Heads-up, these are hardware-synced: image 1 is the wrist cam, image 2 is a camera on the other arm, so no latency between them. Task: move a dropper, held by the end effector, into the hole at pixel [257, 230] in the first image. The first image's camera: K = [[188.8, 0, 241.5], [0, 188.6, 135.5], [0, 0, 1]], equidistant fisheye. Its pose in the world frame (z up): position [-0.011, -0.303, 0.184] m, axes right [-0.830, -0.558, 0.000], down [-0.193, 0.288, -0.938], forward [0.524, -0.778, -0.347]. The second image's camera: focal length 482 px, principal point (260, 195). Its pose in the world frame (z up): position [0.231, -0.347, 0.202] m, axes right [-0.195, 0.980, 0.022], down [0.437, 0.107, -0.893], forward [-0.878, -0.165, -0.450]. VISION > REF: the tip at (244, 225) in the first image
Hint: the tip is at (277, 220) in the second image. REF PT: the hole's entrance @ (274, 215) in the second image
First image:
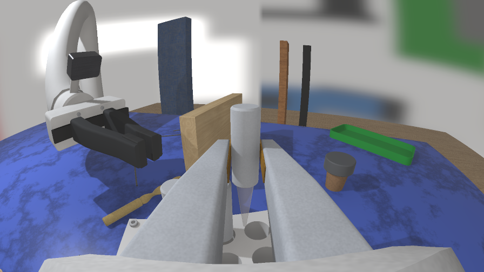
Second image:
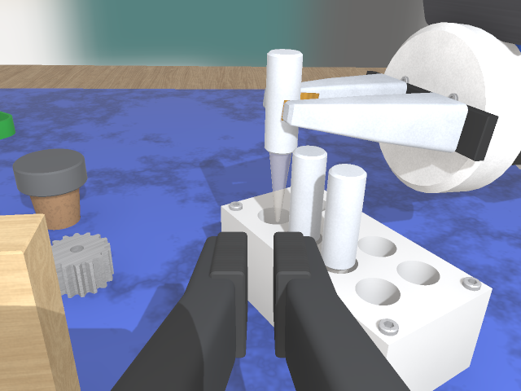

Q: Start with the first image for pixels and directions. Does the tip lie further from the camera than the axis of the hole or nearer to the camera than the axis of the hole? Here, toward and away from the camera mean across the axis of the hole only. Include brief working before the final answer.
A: The first image: tip at (244, 225), hole at (257, 230)
The second image: tip at (277, 220), hole at (274, 215)
Let g be the gap along the axis, d the offset away from the first image's camera, and s the offset to the right in the first image
s ≈ -8.3 mm
In the first image it looks 2.5 mm out along the axis: 0.66 g + 0.75 d + 0.04 s = 2.5
In the second image it looks -2.3 mm out along the axis: 0.87 g - 0.18 d + 0.45 s = -2.3
Solving: g = 2.1 mm, d = 2.0 mm
=> Further
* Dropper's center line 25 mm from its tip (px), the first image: (245, 196)
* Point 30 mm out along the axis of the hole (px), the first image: (259, 195)
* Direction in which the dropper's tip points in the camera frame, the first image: [0.00, 0.94, 0.35]
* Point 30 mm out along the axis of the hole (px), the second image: (277, 158)
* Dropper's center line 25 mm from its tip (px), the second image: (279, 172)
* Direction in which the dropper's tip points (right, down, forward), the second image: [-0.02, 0.89, 0.45]
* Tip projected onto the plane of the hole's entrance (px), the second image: (277, 224)
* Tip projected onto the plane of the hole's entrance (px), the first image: (244, 227)

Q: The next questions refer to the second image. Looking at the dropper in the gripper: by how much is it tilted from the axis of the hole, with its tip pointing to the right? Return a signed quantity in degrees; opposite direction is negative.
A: 0

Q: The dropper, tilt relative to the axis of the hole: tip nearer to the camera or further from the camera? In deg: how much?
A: 0°
